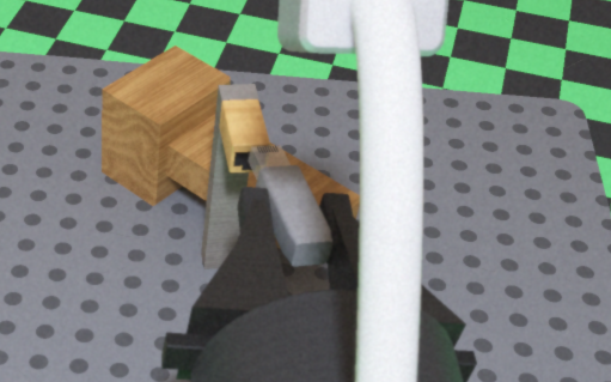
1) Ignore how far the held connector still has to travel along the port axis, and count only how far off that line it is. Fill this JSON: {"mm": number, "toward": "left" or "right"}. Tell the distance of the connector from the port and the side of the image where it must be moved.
{"mm": 5.7, "toward": "left"}
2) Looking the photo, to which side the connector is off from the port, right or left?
Right
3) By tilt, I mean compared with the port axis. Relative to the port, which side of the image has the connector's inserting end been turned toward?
Left
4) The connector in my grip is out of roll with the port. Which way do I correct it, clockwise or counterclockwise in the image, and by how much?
Counterclockwise, by 5°.
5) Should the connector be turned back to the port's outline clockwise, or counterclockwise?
counterclockwise
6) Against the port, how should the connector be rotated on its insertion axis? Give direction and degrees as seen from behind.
Anticlockwise 5°
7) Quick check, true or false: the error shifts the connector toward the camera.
True
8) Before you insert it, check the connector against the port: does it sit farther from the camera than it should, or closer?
Closer
